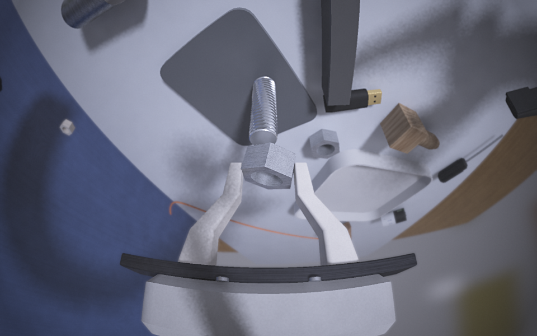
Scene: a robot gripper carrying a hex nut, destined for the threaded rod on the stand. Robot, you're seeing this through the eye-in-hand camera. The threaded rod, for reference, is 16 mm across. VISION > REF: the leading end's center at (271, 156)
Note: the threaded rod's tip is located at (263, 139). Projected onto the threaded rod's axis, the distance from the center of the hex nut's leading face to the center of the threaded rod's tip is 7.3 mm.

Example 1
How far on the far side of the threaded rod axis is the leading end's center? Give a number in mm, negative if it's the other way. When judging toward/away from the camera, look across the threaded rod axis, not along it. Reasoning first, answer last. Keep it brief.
Leading end at (271, 156), threaded rod at (263, 139)
Gap along the axis ≈ 7.3 mm
Pushed straight on, it lands at (271, 146)
Its miss has a component of 6.8 px away from the camera
Scale that way ≈ 1.14 px/mm
Offset = 6.8 / 1.14 = 6.0 mm
So: 6.0

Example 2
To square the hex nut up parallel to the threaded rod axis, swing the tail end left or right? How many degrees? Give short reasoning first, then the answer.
Leading end at (271, 156)
10 mm back along its center line: (268, 173)
If it were straight, that would be at (272, 172)
The difference has a component of 4.0 px left
At about 1.91 px/mm, that's 4.0 / 1.91 = 2.1 mm
Its tail end leans asin(2.1 / 10) = 12° that way, so its leading end points right
So: 12° right

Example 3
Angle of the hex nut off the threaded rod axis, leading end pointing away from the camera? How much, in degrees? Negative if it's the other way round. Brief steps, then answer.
If it were straight, the hex nut would be seen about 54° from end-on
It's seen about 62° from end-on
Its tail end leans 62 - 54 = 8° away from the camera, so its leading end points towards the camera
So: -8

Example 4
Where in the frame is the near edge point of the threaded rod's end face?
(263, 130)

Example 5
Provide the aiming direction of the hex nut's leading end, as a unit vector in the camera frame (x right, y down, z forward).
[0.21, -0.88, 0.43]
